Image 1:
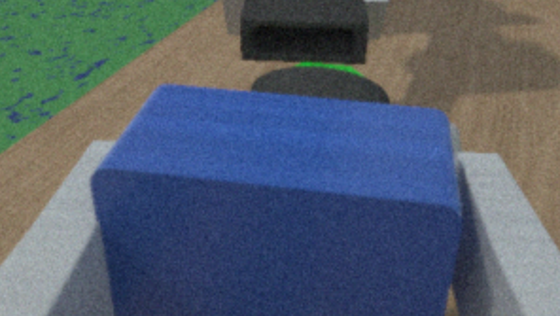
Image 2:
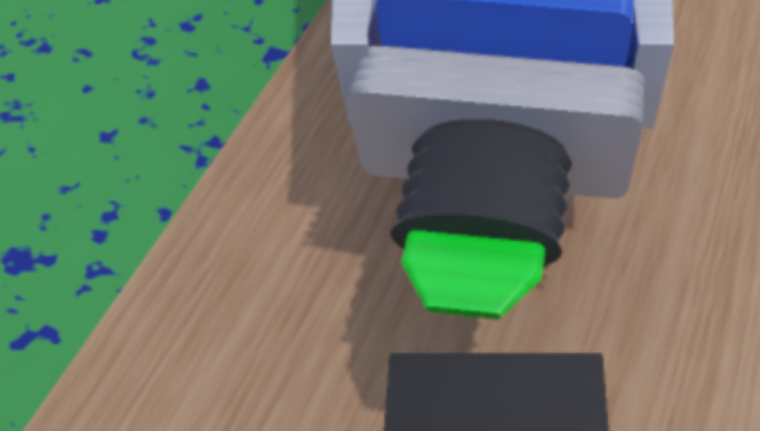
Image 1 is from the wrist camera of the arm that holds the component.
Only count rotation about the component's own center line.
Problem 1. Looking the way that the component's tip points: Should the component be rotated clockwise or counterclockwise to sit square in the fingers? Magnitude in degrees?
0.0°
